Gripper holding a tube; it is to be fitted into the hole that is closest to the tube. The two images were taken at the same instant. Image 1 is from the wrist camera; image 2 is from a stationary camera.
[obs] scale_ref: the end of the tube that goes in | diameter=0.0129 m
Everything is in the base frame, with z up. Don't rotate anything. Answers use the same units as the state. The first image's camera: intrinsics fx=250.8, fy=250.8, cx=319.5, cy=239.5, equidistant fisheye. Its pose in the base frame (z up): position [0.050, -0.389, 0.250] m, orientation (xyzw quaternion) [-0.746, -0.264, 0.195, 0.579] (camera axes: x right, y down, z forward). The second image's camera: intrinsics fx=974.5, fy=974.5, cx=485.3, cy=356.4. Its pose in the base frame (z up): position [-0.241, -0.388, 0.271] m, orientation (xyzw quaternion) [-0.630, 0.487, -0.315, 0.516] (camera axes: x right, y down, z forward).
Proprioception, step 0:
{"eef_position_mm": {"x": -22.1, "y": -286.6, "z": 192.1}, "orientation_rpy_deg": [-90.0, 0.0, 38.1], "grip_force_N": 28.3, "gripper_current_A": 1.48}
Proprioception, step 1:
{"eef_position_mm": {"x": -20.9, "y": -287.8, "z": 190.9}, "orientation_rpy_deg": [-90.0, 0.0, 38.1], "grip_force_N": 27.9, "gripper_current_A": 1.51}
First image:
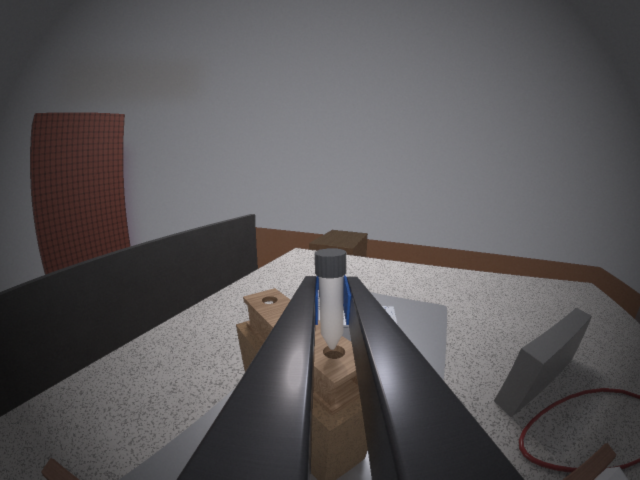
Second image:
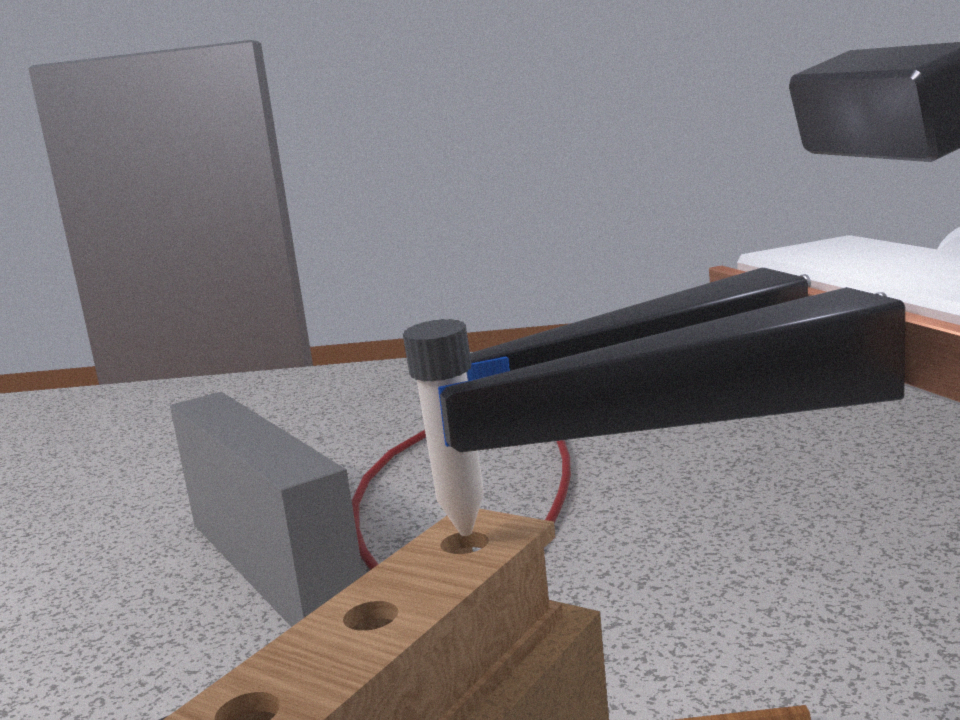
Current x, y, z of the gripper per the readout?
{"x": -20.9, "y": -287.8, "z": 190.9}
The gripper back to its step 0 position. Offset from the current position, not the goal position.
{"x": -1.2, "y": 1.2, "z": 1.2}
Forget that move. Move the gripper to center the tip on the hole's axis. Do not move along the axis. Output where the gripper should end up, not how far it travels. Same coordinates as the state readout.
{"x": -20.2, "y": -286.7, "z": 190.9}
